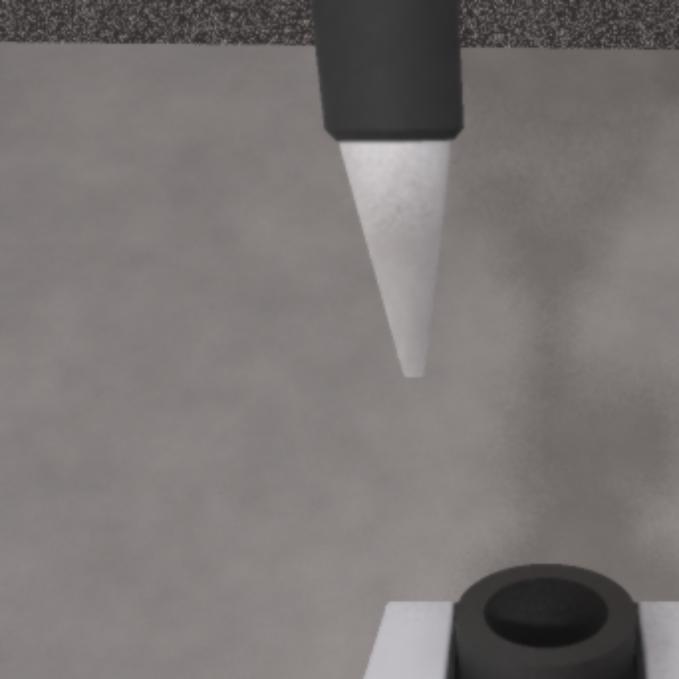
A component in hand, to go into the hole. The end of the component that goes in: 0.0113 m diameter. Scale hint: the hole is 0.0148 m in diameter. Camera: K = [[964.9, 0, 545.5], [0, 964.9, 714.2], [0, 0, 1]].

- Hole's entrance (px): [545, 611]
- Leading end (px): [413, 375]
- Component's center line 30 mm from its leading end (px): [388, 49]
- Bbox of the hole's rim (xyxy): [483, 578, 608, 647]
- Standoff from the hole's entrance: 23.6 mm
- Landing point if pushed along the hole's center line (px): [430, 558]
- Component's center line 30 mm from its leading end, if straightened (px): [384, 51]
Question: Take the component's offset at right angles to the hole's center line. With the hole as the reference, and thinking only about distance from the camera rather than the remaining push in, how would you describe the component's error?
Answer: Further from the camera than the target
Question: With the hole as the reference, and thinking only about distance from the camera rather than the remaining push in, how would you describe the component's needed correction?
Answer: Closer to the camera
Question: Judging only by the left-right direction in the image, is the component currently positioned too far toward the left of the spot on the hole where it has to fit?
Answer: Yes
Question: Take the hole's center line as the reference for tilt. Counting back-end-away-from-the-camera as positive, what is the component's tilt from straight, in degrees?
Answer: 8 degrees
